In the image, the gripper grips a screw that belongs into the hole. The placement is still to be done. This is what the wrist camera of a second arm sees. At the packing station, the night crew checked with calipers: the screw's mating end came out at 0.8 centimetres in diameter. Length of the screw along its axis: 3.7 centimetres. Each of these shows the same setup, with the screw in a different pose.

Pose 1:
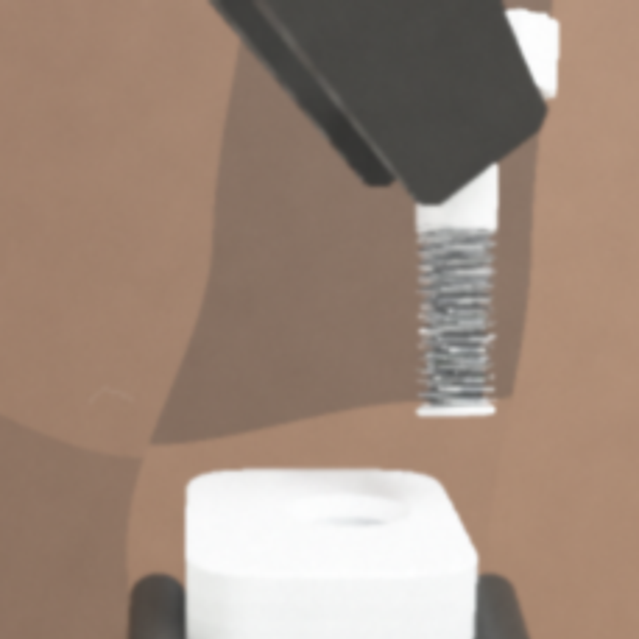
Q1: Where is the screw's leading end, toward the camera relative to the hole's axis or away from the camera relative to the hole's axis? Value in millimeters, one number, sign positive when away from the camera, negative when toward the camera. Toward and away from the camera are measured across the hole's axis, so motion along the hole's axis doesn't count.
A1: 4.7
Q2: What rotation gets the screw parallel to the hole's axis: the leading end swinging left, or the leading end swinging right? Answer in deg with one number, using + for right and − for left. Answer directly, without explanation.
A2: -2.1
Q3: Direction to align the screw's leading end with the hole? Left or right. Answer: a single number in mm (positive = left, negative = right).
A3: 10.4
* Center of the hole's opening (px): x=348, y=511

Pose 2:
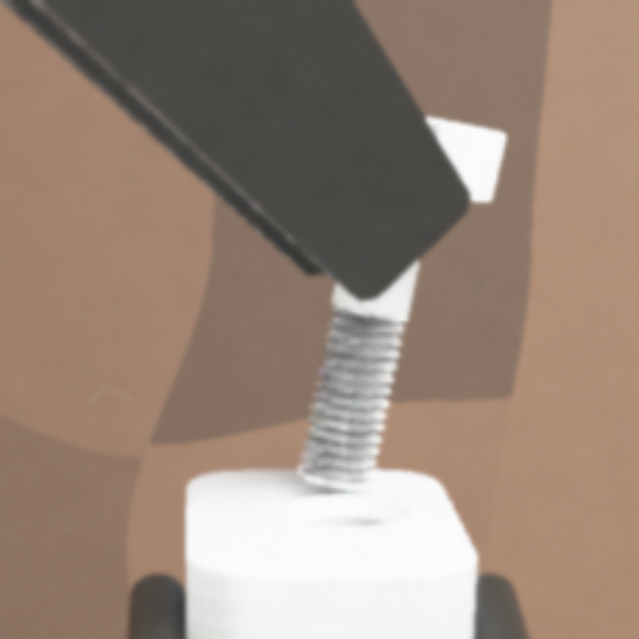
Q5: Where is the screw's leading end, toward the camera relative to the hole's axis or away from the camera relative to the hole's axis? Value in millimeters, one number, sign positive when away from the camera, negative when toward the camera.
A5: 9.7
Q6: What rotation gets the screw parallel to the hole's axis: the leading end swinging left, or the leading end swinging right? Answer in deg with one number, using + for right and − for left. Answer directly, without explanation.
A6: 10.3
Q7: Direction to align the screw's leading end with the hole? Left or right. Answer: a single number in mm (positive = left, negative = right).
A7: -1.5
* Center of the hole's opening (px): x=348, y=511

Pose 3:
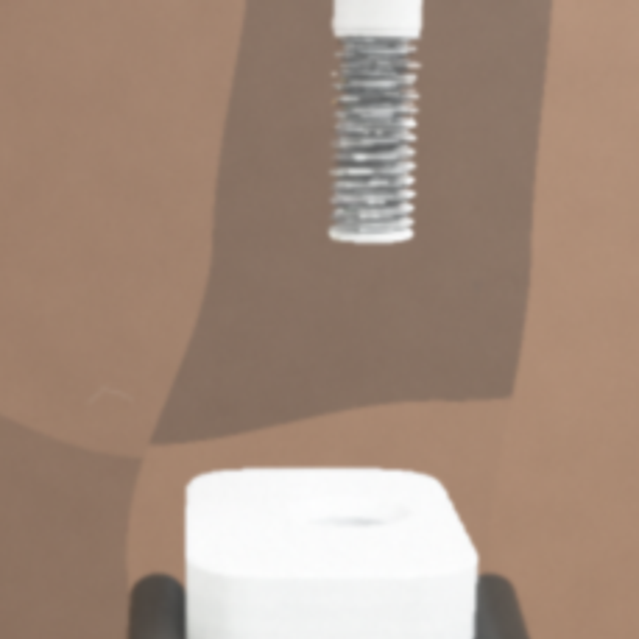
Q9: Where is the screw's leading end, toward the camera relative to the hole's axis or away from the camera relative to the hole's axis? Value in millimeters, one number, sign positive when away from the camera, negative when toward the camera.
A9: -3.3
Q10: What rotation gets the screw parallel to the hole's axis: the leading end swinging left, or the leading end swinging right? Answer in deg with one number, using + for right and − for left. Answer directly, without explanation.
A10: 0.0
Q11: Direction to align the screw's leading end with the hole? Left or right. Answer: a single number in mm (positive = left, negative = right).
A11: 1.4
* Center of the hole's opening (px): x=348, y=511

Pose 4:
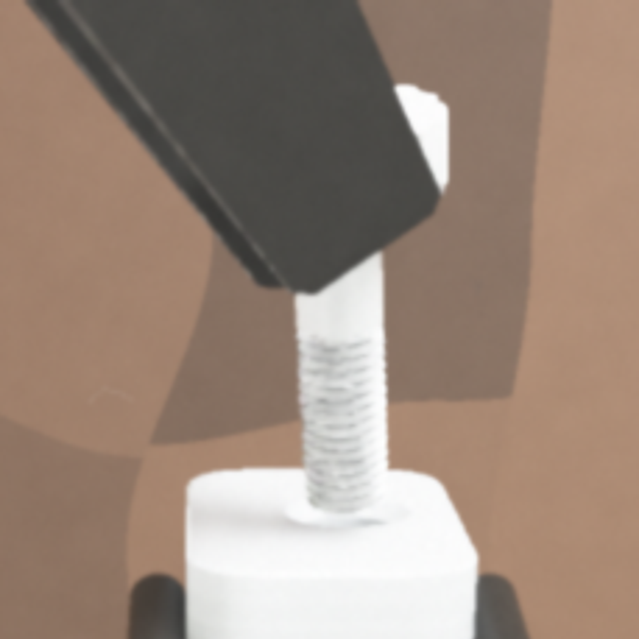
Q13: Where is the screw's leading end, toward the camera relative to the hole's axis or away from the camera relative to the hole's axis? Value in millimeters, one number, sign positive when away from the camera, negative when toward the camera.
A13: -7.0
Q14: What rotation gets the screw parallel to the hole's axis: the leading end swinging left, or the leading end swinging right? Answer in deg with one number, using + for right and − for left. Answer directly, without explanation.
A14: -3.0
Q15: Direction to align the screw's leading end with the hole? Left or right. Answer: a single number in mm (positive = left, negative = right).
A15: -0.3
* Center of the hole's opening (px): x=348, y=511

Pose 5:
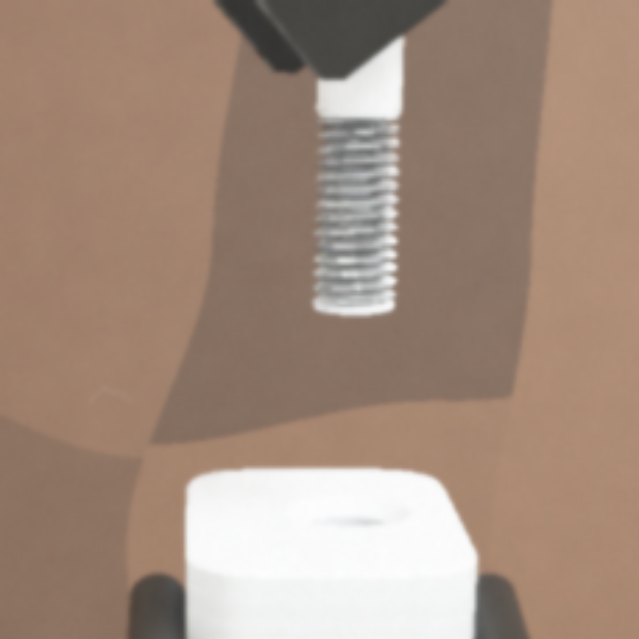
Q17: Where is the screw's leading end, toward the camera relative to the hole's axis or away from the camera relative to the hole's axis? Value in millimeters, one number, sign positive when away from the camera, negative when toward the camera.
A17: 0.0
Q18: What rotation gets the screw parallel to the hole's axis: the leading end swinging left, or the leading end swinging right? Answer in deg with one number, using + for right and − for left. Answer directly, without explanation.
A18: 0.0
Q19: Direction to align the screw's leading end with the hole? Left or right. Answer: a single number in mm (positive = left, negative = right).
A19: 0.0
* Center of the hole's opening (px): x=348, y=511

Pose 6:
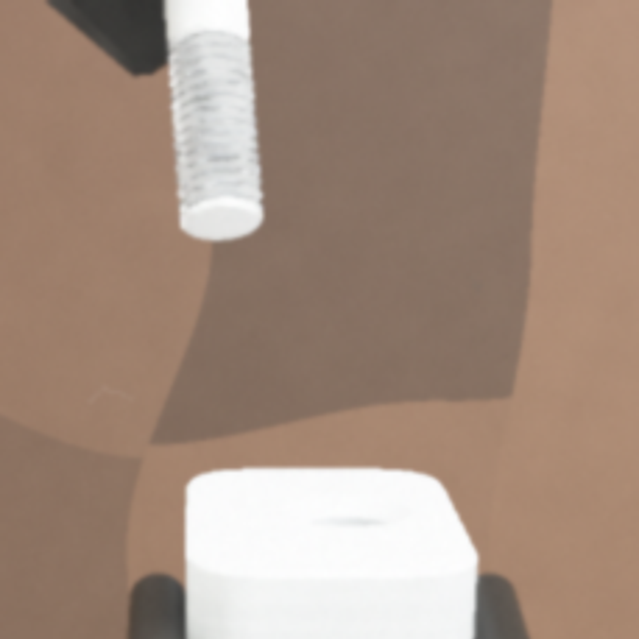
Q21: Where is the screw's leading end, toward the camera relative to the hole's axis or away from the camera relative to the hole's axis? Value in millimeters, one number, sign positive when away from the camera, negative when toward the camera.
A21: -1.7
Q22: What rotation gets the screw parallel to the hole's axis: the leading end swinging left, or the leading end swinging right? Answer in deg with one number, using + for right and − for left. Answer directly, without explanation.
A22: -5.1
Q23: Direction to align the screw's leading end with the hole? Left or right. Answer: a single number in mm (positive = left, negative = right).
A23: -12.7
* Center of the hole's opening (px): x=348, y=511
